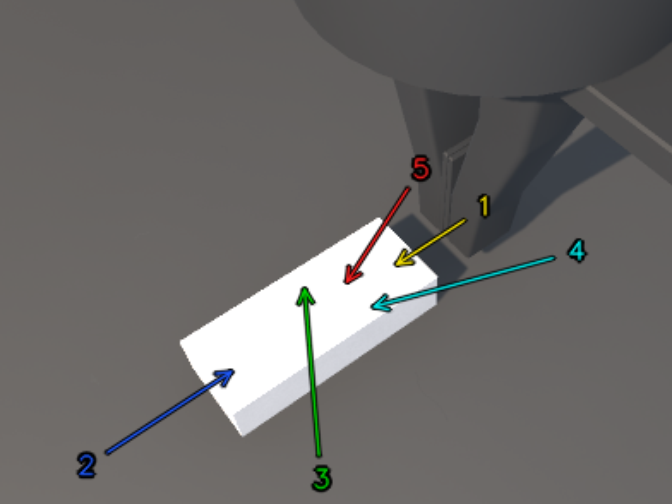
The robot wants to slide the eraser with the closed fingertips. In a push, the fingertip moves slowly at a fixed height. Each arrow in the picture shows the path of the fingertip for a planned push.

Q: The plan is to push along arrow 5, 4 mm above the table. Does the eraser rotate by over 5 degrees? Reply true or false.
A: false
